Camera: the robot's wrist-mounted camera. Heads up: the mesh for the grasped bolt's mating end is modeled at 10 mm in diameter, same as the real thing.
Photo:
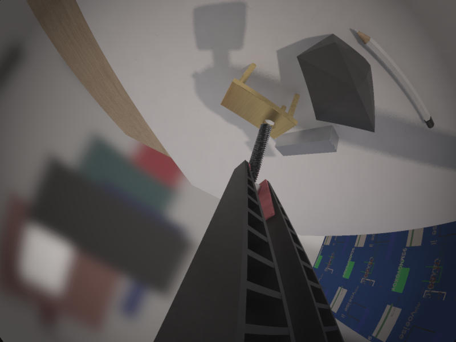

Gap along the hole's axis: 0.8 mm
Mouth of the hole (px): (269, 124)
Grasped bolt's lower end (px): (266, 126)
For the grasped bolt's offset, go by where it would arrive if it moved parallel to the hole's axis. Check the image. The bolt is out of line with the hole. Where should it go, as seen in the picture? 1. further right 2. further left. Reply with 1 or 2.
1
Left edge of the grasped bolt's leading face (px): (260, 124)
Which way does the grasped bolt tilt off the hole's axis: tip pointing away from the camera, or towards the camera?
Towards
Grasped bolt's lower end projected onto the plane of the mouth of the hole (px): (266, 125)
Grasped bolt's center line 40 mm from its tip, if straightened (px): (246, 166)
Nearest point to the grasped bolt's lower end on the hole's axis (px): (269, 125)
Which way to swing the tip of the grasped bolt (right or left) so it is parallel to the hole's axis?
Right
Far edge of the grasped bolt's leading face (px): (264, 128)
